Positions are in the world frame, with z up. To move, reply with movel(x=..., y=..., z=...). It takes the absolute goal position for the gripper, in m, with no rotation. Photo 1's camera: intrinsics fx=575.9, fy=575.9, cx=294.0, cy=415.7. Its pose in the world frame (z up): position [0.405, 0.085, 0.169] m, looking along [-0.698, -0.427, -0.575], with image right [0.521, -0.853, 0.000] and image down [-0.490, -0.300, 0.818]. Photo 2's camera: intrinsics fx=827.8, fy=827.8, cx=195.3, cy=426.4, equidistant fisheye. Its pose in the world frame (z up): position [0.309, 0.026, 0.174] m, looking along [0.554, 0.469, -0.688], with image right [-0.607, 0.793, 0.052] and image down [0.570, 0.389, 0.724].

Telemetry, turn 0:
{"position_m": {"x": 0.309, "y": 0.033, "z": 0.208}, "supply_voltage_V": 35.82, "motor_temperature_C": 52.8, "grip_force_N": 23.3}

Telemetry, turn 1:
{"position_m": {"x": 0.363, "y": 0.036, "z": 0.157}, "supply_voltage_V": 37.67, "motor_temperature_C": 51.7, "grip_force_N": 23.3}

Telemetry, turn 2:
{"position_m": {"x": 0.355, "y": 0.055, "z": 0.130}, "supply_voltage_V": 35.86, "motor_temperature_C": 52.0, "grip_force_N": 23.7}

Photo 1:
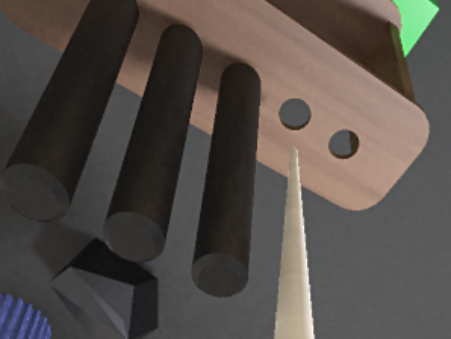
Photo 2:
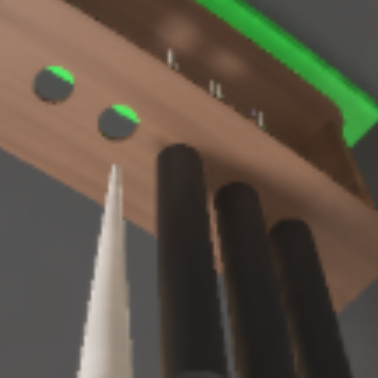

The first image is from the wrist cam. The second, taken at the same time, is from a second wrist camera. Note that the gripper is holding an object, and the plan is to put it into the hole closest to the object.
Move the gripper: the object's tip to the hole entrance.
movel(x=0.355, y=0.055, z=0.117)
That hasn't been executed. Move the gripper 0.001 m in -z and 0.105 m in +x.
movel(x=0.460, y=0.055, z=0.129)
